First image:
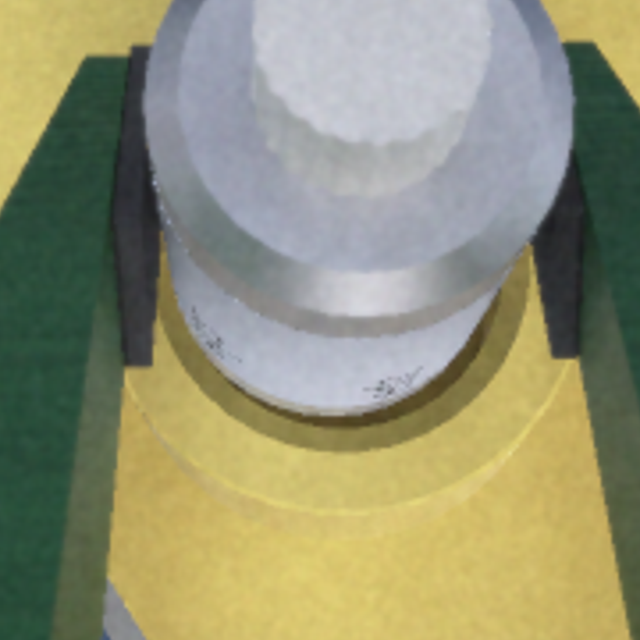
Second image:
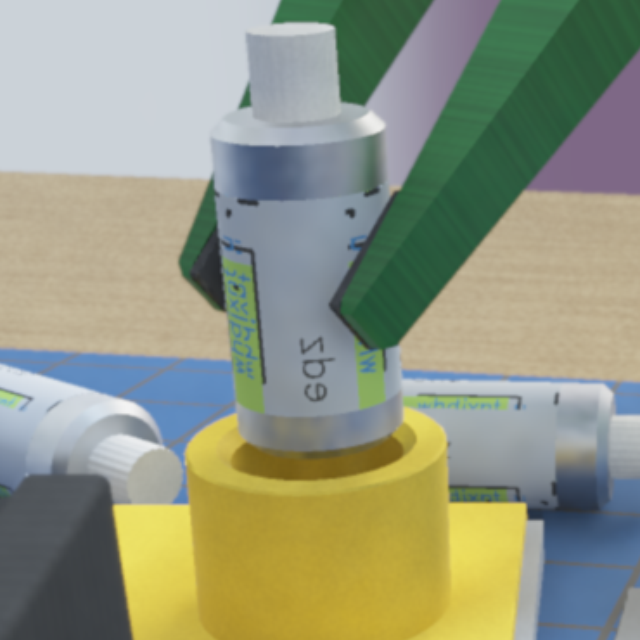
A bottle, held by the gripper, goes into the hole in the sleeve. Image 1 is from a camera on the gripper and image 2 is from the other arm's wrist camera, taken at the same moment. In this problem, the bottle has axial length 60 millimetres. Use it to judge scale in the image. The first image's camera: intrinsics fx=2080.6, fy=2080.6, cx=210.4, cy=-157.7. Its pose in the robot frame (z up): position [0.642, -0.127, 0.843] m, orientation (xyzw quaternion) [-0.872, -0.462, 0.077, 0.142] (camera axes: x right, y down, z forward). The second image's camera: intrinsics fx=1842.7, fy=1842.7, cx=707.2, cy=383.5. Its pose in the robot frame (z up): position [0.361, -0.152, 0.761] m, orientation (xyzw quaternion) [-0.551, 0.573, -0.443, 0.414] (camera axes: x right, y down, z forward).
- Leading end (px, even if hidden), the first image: (328,257)
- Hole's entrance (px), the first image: (339,256)
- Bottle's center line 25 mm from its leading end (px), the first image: (342,184)
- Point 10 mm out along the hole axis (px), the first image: (341,229)
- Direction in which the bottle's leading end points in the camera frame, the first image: [0.01, 0.38, 0.93]
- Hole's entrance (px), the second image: (317,442)
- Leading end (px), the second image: (322,434)
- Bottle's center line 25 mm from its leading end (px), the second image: (309,274)
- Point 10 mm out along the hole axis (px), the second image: (313,380)
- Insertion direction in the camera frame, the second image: [-0.02, 0.94, 0.34]
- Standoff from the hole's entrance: 1.4 mm
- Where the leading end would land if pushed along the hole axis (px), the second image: (323,443)
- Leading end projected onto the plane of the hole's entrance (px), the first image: (327,260)

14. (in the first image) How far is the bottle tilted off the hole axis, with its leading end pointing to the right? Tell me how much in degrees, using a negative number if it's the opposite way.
-1.9

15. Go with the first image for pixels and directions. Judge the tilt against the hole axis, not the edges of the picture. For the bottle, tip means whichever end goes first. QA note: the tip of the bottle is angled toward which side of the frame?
Left

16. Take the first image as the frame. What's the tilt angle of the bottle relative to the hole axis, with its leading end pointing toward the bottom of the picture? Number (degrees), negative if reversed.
-0.2

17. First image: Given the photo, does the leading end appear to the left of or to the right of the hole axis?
Left

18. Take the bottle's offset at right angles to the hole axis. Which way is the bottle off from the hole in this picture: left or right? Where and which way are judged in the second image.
right
